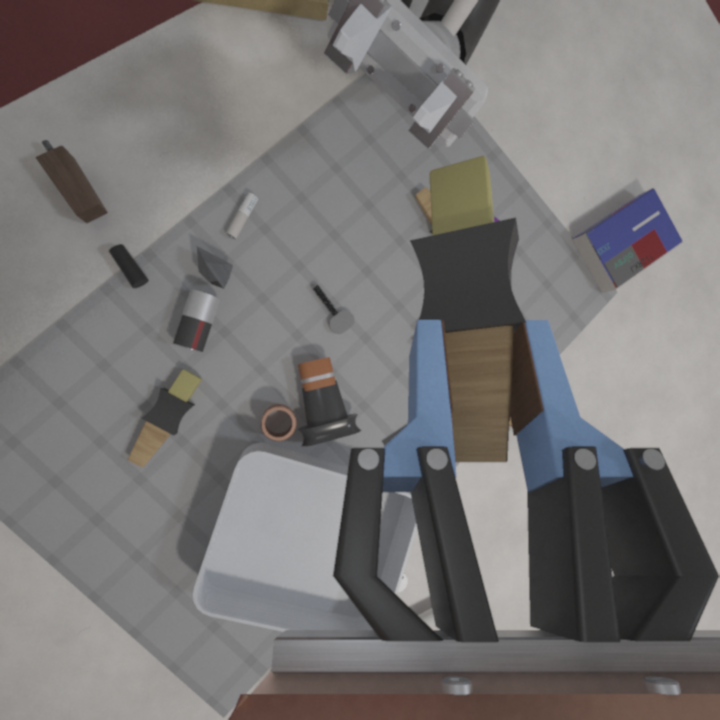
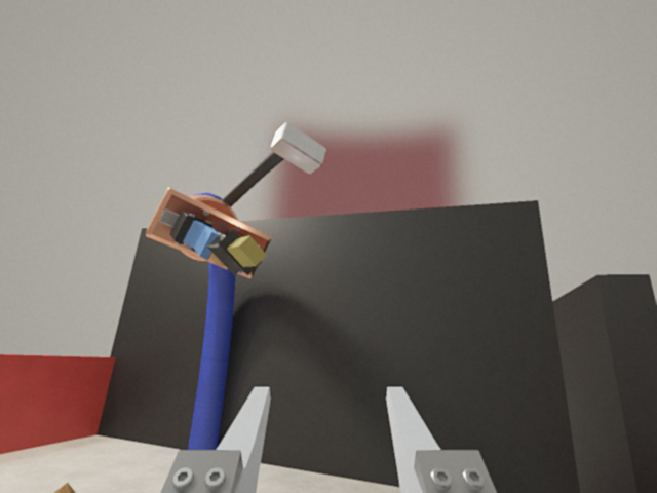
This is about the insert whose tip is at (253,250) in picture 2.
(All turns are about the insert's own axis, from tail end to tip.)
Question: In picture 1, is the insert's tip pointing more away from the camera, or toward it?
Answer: Away

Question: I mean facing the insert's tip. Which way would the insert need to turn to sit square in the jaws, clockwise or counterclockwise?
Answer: Counterclockwise
